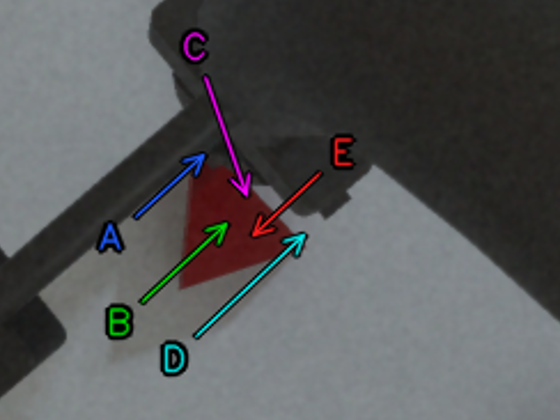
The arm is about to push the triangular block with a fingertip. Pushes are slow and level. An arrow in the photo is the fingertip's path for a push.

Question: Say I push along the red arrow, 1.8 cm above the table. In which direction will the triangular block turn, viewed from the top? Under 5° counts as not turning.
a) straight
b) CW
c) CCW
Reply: b
